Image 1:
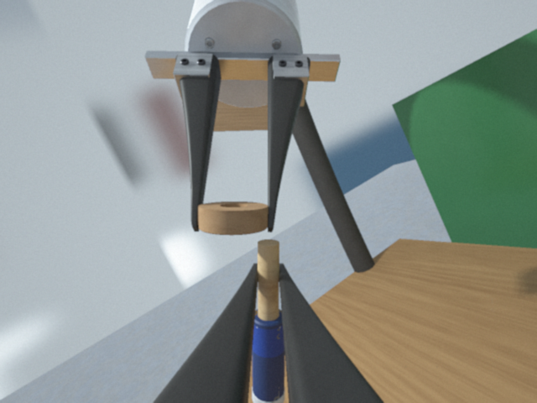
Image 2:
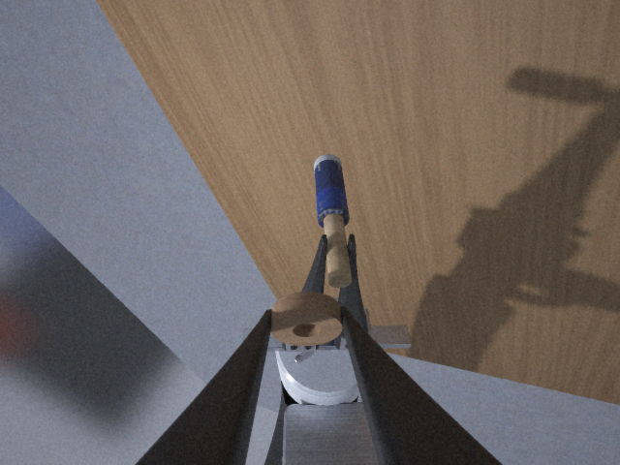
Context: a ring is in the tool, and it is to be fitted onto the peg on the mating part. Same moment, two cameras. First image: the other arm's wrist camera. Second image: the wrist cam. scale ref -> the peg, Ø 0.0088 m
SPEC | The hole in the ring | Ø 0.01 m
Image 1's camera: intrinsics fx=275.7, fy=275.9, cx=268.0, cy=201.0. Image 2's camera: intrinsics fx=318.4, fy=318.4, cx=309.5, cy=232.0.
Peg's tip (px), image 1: (268, 242)
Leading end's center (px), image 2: (306, 310)
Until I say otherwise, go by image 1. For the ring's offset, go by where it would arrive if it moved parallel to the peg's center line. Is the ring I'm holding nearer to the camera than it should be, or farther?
It's nearer than it should be.
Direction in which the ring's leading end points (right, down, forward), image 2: [-0.04, -0.73, 0.69]
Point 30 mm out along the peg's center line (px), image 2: (348, 364)
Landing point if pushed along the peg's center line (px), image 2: (305, 291)
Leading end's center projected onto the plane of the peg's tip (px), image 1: (234, 247)
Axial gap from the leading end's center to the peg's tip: 7.9 mm
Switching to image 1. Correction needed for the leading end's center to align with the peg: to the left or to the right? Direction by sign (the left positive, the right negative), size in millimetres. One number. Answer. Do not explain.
-13.3
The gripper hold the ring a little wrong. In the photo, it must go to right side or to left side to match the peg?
Right side
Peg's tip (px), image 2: (340, 281)
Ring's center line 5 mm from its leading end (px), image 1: (233, 213)
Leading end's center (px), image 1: (233, 227)
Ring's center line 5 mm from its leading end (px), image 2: (306, 322)
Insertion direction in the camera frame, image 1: [0.00, 0.99, 0.16]
